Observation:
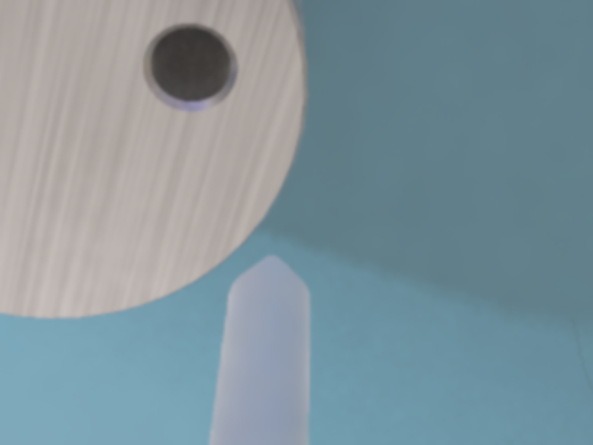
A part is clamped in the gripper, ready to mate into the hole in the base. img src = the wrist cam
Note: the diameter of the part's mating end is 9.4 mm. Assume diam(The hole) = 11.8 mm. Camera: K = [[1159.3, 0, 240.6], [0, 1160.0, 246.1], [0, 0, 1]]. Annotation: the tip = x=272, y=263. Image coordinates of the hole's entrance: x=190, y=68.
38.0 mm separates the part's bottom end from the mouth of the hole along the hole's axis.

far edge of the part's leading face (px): x=271, y=272
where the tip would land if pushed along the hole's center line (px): x=271, y=124
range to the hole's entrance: 17.1 cm
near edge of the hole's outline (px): x=191, y=30
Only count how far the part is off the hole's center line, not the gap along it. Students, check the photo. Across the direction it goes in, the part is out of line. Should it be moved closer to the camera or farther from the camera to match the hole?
Closer
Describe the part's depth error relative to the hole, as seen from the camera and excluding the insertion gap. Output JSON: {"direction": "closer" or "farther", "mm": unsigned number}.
{"direction": "farther", "mm": 8.3}
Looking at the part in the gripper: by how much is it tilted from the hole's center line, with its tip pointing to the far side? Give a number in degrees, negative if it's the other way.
+2.7
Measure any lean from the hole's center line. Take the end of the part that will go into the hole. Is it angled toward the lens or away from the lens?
Away from the lens
